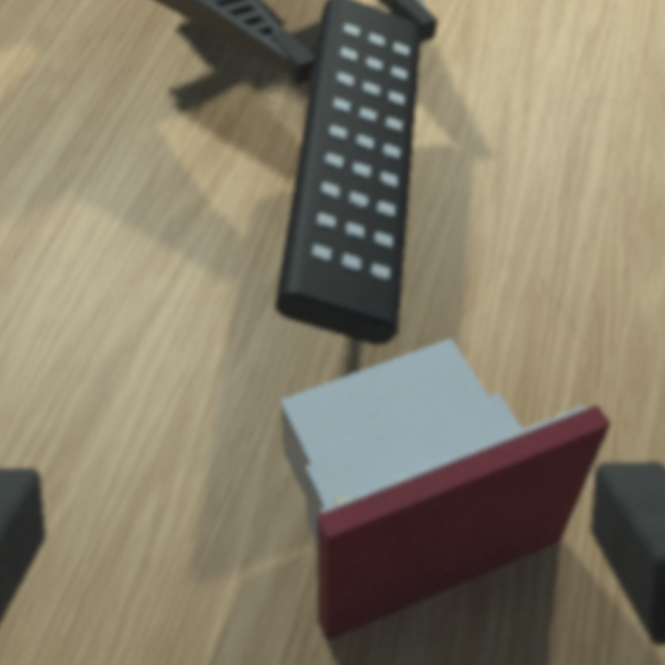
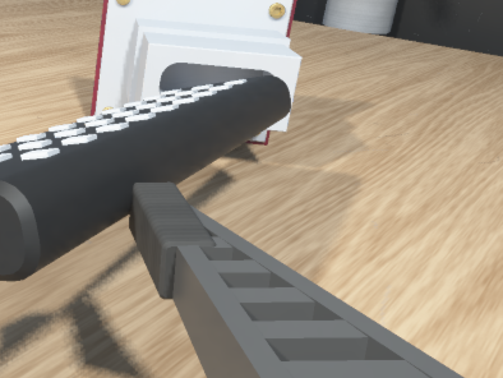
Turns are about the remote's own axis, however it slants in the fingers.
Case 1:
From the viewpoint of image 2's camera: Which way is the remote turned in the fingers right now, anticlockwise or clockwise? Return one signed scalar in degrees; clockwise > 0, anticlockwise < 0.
-13

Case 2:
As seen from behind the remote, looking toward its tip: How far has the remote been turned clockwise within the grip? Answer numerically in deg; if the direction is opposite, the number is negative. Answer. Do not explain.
-13

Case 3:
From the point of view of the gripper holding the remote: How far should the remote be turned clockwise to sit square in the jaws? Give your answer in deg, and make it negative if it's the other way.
13
